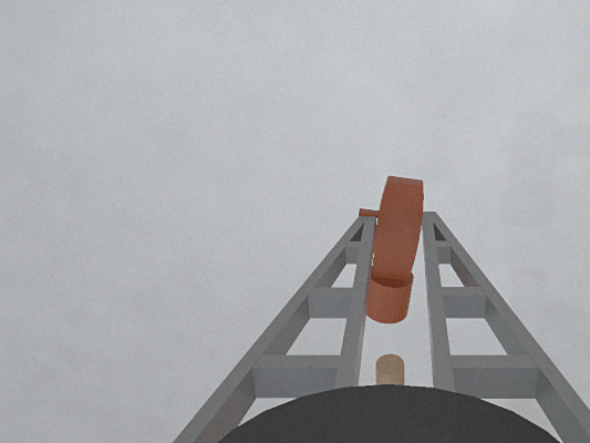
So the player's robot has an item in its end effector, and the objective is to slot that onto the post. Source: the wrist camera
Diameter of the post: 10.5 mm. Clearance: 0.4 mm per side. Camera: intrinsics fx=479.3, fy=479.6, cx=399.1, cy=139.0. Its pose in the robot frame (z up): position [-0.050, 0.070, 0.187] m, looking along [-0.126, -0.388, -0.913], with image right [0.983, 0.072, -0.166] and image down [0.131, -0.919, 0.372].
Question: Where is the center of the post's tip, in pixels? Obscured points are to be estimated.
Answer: (389, 364)
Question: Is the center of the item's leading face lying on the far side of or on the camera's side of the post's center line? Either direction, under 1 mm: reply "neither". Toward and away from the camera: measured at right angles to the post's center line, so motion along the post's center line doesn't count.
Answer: neither
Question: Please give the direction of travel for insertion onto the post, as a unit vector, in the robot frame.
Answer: [0.10, -0.99, 0.10]
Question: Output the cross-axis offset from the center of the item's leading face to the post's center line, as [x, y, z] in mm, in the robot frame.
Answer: [1.3, 0.1, 0.0]
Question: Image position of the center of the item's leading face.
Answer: (385, 309)
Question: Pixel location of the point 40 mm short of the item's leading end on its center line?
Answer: (401, 205)
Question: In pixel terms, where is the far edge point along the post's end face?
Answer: (389, 354)
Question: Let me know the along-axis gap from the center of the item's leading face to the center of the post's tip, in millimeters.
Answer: 22.9 mm
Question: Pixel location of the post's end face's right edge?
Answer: (404, 363)
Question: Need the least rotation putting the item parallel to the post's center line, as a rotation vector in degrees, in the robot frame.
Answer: [1, 1, 8]
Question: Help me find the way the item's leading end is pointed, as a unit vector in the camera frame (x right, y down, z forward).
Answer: [-0.14, 0.95, 0.28]
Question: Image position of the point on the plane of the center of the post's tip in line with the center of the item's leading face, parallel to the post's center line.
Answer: (386, 363)
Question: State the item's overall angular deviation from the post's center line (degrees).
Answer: 9°
